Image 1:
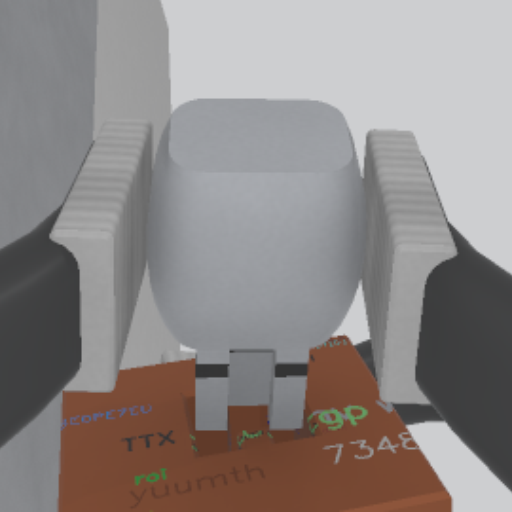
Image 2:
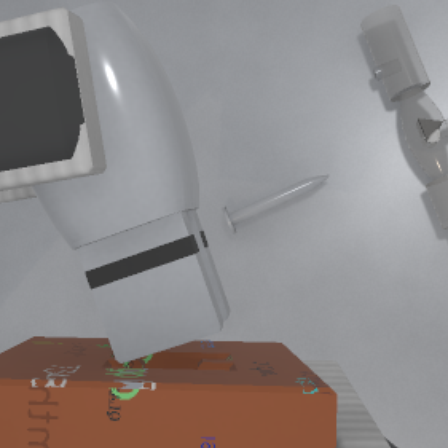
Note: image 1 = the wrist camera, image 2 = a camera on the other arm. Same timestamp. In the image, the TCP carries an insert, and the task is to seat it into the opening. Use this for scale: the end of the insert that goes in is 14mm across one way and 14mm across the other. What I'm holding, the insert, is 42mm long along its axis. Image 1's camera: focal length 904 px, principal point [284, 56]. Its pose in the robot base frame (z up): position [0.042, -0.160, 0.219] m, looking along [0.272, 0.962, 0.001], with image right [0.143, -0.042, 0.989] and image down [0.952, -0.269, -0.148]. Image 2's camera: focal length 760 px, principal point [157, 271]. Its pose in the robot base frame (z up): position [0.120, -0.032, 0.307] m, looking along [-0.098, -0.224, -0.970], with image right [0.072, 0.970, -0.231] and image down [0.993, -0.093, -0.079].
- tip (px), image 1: [247, 389]
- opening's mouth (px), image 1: [248, 412]
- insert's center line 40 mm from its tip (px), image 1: [259, 148]
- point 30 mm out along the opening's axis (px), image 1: [234, 202]
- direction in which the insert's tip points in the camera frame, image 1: [-0.06, 0.88, 0.48]
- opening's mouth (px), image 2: [170, 359]
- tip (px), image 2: [177, 338]
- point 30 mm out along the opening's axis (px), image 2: [175, 135]
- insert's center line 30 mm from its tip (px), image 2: [103, 124]
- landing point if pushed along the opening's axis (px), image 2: [177, 360]
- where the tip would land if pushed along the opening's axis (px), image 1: [248, 408]
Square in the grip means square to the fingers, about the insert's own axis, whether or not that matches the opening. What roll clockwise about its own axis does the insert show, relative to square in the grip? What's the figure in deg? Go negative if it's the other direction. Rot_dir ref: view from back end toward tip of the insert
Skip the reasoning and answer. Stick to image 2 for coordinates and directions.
-4
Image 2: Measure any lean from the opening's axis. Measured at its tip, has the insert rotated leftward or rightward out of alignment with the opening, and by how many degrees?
Rightward, 20°
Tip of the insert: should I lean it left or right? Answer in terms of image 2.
Left.
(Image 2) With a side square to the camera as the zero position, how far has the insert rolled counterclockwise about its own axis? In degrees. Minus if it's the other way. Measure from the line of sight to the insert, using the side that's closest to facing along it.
-12
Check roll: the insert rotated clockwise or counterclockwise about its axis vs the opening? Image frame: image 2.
clockwise
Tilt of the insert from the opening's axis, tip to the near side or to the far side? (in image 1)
far side
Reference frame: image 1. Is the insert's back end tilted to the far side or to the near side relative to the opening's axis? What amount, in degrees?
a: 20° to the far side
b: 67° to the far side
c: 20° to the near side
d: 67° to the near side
c
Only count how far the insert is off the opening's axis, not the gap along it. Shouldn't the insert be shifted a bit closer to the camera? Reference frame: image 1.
Yes
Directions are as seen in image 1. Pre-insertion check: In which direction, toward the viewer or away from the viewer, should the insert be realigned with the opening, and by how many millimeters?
Toward the viewer, 0.9 mm
